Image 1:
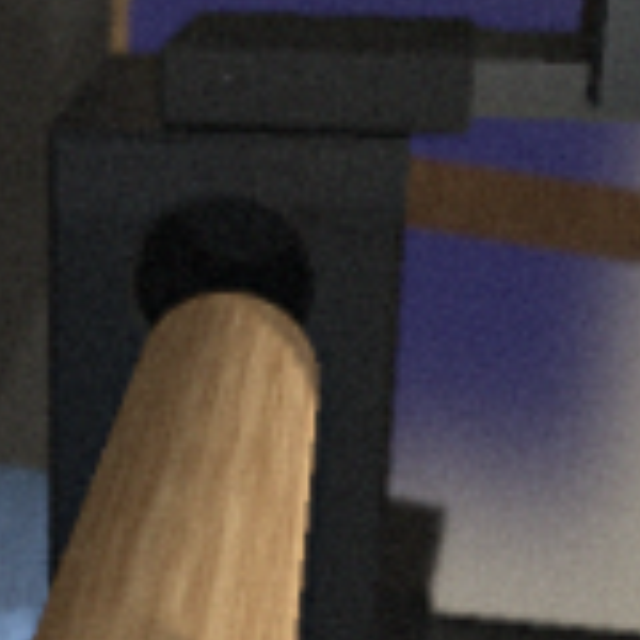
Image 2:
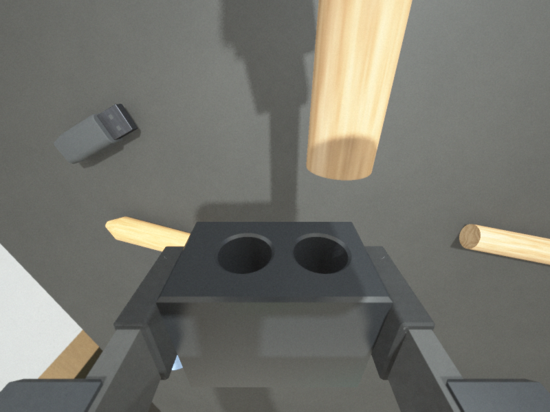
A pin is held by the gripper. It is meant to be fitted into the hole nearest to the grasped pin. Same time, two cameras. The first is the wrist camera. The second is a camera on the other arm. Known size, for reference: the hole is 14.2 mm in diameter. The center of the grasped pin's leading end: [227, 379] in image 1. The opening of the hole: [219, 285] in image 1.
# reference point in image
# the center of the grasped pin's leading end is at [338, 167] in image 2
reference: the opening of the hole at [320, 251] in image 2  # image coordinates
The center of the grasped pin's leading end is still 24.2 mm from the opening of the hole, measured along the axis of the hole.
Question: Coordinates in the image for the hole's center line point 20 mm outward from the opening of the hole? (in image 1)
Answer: [196, 364]

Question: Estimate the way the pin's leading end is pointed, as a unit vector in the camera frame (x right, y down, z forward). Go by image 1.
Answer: [0.17, -0.32, 0.93]

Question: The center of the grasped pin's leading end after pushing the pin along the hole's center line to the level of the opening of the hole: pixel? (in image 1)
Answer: [250, 281]

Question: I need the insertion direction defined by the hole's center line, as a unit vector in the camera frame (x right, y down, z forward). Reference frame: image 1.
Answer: [0.17, -0.32, 0.93]

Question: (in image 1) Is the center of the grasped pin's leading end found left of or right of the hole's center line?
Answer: right

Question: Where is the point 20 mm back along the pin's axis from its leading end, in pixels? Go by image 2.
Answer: [357, 42]

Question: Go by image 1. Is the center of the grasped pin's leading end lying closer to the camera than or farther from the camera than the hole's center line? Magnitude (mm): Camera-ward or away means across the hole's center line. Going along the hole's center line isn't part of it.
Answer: closer, 1 mm

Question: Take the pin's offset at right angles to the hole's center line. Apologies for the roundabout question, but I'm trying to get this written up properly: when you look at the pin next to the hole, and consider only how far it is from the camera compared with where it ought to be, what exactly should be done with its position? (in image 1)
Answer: Move it farther from the camera

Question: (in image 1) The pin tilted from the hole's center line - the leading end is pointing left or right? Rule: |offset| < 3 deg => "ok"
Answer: ok

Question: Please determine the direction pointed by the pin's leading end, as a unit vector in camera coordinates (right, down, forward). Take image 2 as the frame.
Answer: [0.00, 0.85, 0.52]

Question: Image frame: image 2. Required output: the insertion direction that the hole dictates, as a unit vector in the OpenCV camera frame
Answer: [0.00, 0.85, 0.52]

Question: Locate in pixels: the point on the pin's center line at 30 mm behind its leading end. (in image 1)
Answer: [184, 563]

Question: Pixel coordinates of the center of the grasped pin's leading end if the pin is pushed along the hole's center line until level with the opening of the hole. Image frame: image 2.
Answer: [324, 258]

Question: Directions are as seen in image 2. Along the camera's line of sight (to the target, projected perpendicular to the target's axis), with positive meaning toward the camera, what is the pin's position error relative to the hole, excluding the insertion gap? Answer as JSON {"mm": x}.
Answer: {"mm": 2}

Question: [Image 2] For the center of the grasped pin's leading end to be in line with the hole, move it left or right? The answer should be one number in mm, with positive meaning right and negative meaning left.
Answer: -1

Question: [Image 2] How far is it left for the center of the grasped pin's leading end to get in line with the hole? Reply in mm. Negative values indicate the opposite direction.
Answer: +1
